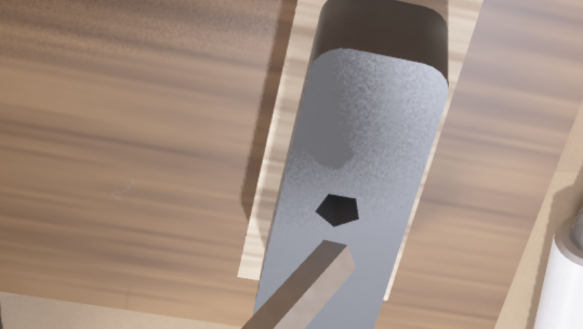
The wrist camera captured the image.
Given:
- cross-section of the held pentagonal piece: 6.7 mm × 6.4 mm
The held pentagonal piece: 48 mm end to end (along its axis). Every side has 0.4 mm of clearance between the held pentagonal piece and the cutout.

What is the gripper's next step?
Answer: Tilt the held pentagonal piece's back end 24° to the right and 8° away from the viewer, pivoting on its tip. Twist it 16° clockwise, as seen from its back end. Move the held pentagonal piece 1 mm to the left and 4 mm away from the viewer. Then slide it straight in.
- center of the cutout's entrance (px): (338, 210)
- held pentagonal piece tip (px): (337, 256)
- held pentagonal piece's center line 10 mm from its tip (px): (306, 291)
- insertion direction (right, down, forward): [-0.06, -0.54, 0.84]
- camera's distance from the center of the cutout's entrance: 19.8 cm
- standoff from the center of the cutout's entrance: 14 mm
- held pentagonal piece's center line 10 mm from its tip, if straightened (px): (332, 304)
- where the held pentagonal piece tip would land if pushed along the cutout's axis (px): (344, 194)
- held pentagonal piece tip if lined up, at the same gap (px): (331, 272)
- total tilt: 25°
